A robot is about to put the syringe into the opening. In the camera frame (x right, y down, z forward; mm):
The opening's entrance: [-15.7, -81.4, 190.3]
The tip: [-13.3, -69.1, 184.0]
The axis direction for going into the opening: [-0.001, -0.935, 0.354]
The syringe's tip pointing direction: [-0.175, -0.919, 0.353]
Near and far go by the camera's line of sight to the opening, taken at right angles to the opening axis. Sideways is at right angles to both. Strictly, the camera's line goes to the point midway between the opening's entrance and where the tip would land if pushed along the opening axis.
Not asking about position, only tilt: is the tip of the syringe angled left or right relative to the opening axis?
left
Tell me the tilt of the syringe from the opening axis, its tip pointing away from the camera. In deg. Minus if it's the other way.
1
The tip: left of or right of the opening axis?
right
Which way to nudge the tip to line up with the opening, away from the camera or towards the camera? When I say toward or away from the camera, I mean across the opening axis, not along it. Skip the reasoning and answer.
away
